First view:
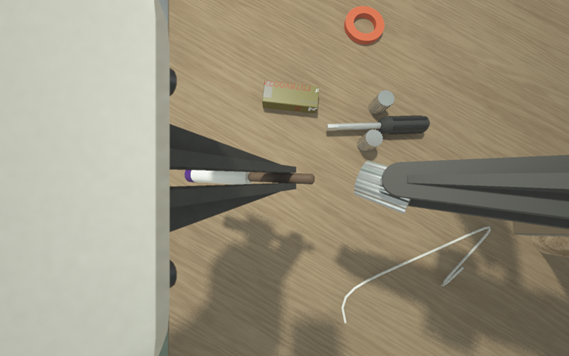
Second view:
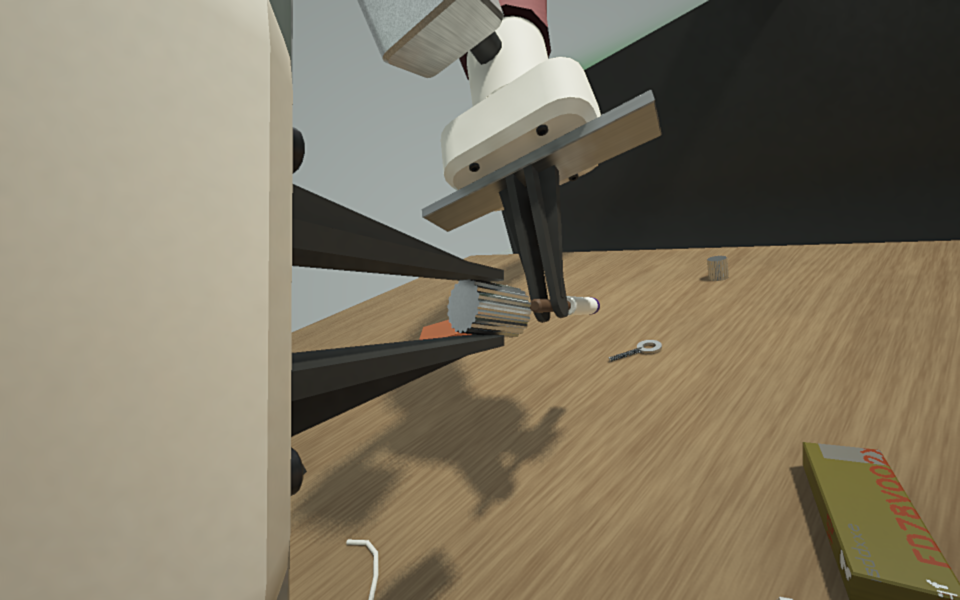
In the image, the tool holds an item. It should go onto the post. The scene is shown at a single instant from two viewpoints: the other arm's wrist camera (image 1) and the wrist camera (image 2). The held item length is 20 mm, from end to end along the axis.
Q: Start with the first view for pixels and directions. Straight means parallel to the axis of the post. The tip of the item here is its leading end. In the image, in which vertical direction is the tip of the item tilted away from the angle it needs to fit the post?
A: Up
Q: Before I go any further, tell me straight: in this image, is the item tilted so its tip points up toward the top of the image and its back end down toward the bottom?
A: Yes
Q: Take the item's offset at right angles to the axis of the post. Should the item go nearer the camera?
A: Yes
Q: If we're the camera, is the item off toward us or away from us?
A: away from us
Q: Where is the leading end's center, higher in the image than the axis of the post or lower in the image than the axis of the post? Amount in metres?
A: 0.001 m higher
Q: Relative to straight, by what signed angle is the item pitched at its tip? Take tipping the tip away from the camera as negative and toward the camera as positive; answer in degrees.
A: -12°
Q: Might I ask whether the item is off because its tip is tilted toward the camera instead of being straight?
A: No
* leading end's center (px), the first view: (361,178)
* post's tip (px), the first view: (313,179)
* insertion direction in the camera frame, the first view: [-0.92, -0.03, 0.38]
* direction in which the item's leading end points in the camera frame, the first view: [-0.77, -0.33, 0.54]
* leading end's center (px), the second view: (513,312)
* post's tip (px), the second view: (534,305)
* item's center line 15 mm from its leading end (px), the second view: (476,307)
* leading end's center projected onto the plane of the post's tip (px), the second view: (539,311)
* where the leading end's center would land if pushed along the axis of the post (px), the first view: (315,176)
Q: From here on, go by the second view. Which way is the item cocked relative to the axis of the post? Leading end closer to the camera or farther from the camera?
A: closer
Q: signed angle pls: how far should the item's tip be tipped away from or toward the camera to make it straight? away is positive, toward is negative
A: +20°
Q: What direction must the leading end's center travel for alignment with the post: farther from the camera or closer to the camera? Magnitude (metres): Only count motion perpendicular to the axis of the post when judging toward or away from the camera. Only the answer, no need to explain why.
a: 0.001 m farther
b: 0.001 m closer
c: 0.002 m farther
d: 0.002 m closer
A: c
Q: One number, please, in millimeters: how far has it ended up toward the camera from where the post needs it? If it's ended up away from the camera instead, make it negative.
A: +2 mm
